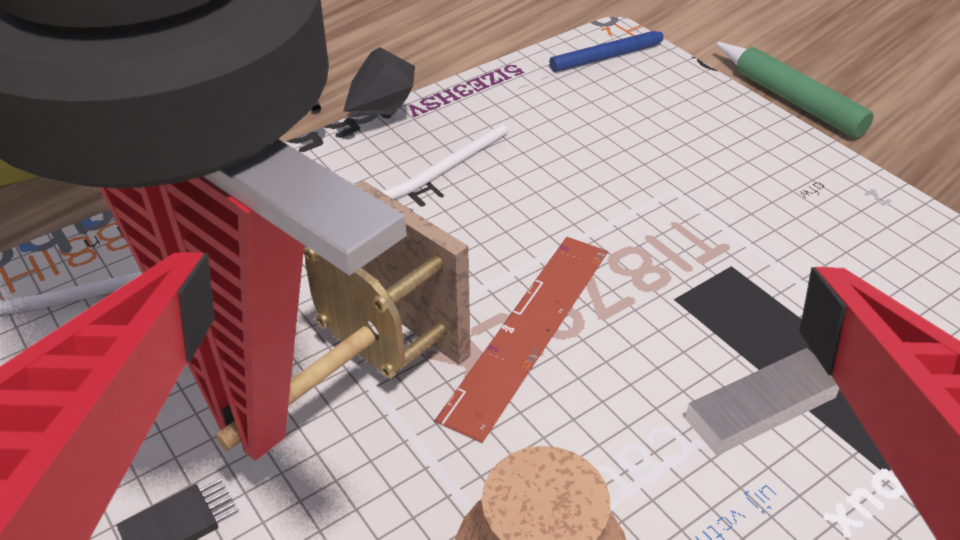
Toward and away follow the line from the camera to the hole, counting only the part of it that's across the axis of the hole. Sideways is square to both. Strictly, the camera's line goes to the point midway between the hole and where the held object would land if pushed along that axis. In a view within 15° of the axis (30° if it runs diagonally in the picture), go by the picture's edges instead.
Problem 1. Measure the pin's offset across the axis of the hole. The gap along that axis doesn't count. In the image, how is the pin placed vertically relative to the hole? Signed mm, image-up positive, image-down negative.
-0.7 mm
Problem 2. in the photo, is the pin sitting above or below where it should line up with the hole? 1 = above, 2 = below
2
